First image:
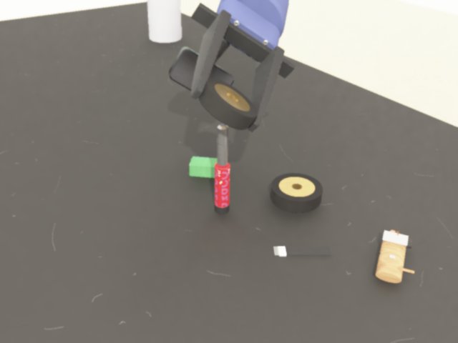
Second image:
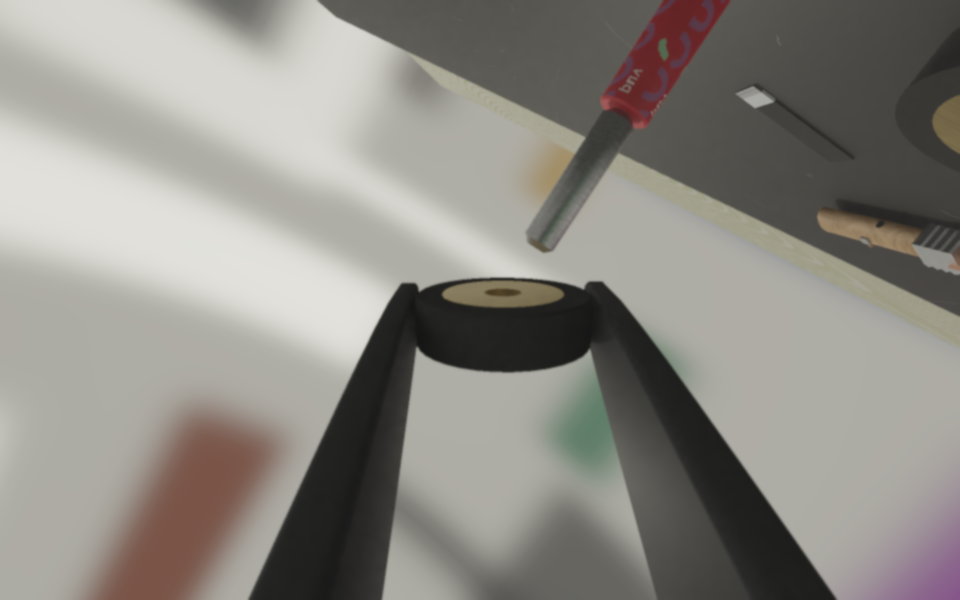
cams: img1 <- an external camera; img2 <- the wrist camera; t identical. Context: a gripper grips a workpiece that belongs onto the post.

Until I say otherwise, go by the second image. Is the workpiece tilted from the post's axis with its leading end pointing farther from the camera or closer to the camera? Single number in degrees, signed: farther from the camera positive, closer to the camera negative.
-6

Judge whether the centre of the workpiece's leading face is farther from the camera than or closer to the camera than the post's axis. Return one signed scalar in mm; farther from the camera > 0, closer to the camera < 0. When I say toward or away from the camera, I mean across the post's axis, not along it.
4

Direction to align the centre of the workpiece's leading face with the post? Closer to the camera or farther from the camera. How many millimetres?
Closer, 4 mm

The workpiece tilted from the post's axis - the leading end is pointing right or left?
Left

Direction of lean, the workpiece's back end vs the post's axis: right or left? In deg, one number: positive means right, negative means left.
32

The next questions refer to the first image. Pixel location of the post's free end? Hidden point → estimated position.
x=222, y=125

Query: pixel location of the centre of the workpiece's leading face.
x=223, y=110

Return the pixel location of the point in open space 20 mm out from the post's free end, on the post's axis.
x=223, y=104

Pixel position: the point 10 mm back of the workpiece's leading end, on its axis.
x=229, y=101

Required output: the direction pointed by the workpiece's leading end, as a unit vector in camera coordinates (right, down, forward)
[-0.55, 0.71, 0.43]

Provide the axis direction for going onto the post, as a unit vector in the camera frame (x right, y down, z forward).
[-0.02, 0.85, 0.52]

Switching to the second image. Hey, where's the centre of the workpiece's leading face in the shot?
x=502, y=292

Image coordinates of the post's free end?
x=535, y=247

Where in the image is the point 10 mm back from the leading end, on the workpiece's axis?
x=502, y=325

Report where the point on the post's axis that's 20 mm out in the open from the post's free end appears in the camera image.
x=496, y=307

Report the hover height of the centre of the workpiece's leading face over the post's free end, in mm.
16 mm

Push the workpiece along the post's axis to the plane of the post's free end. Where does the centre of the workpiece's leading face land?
x=533, y=246

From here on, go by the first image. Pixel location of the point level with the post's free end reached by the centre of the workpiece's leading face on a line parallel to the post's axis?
x=222, y=127

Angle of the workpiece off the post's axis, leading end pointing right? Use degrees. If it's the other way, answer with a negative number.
-32

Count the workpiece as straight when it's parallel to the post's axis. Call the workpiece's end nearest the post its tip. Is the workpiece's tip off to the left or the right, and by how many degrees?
The left, 32°
